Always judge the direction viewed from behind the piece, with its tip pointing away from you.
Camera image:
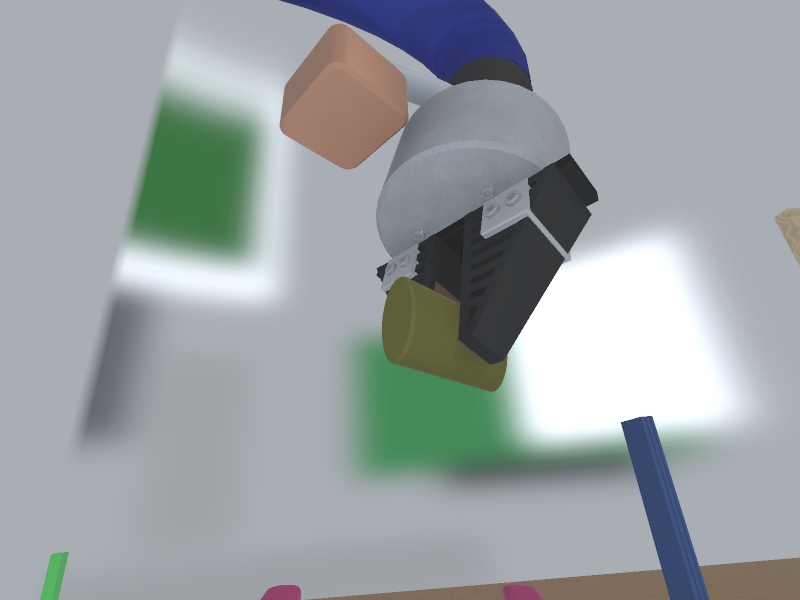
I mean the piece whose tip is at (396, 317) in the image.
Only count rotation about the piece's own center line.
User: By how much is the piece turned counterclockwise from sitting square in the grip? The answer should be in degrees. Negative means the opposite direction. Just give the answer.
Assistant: 7
